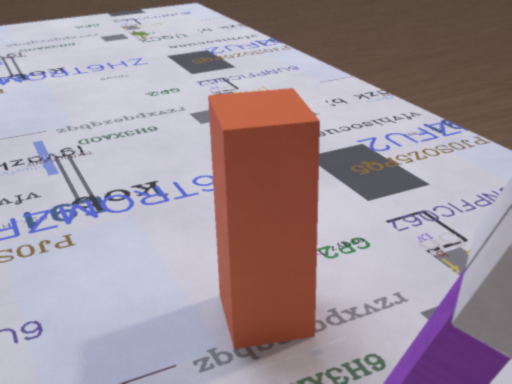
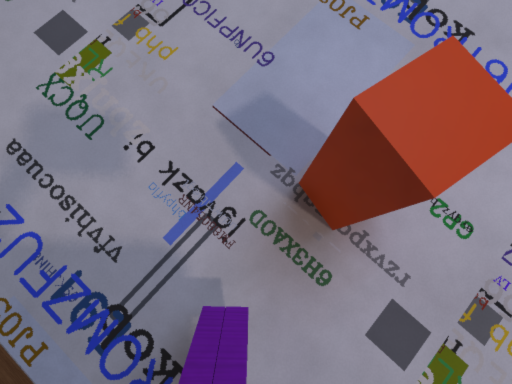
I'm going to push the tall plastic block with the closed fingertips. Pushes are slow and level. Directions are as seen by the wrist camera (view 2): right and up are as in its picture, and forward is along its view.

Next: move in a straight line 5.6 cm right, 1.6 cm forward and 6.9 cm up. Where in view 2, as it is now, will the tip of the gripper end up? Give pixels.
(348, 159)

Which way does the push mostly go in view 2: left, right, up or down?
up

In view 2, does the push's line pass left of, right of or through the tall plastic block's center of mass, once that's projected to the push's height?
Left of it

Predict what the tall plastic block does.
It slides, and turns clockwise by about 35° (seen from above).

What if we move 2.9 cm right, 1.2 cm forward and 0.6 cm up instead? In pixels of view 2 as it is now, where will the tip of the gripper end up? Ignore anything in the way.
(292, 298)

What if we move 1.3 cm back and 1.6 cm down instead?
(222, 383)
